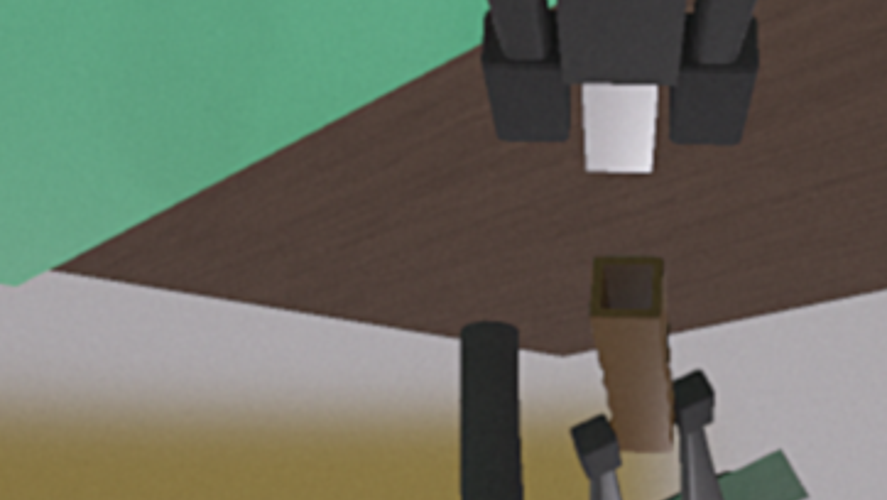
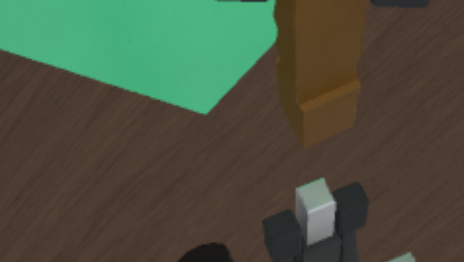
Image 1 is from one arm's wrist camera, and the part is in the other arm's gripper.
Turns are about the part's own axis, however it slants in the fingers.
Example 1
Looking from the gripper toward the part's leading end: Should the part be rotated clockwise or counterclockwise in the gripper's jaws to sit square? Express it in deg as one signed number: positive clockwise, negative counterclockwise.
+28
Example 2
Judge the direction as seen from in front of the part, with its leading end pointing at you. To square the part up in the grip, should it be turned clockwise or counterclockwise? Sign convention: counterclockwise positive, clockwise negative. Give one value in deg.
+28
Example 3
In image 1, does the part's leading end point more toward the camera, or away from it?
Toward
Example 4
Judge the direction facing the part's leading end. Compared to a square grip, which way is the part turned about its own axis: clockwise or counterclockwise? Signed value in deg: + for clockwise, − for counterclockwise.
+28
